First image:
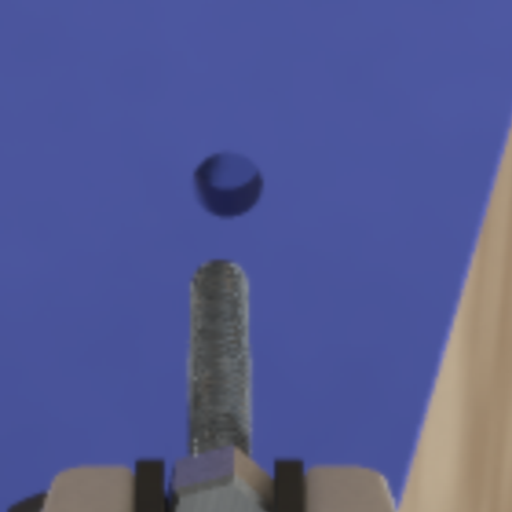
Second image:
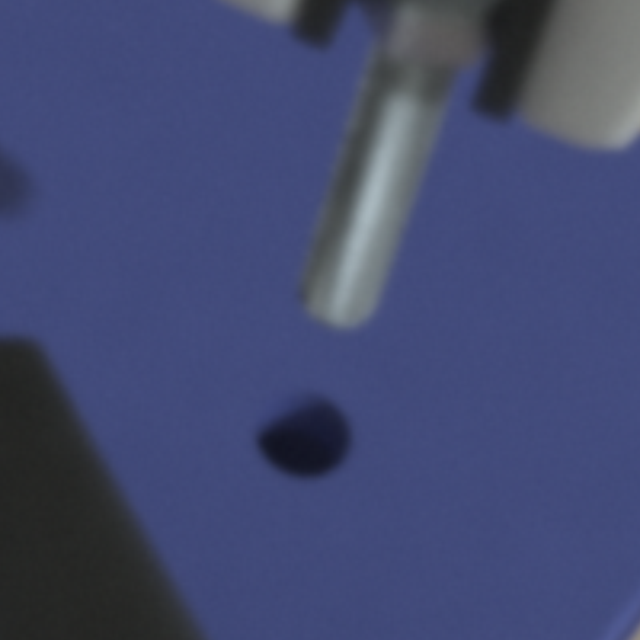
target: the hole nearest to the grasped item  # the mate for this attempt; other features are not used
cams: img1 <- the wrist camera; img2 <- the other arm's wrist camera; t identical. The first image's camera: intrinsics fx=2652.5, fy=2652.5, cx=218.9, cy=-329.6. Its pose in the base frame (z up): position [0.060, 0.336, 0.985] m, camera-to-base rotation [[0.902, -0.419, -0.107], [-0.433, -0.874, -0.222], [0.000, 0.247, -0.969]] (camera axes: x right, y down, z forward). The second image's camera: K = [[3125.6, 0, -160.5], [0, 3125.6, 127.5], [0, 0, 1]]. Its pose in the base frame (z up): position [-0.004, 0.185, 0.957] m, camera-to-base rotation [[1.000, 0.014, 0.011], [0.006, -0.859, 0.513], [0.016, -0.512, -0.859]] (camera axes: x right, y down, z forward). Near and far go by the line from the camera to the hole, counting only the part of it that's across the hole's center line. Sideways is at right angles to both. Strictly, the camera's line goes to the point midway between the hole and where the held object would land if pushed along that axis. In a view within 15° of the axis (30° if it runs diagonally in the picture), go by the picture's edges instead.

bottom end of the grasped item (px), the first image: [219, 283]
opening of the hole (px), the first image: [227, 184]
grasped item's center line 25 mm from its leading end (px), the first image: [219, 480]
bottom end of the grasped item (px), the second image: [337, 295]
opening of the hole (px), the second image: [302, 434]
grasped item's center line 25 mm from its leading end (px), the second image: [425, 25]
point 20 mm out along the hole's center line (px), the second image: [361, 259]
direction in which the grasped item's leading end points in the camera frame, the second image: [-0.02, 0.51, 0.86]
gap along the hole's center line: 16 mm
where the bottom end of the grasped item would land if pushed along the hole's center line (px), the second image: [293, 429]
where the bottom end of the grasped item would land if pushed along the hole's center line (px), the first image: [219, 184]
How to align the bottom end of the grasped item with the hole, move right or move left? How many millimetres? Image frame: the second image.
right, 1 mm
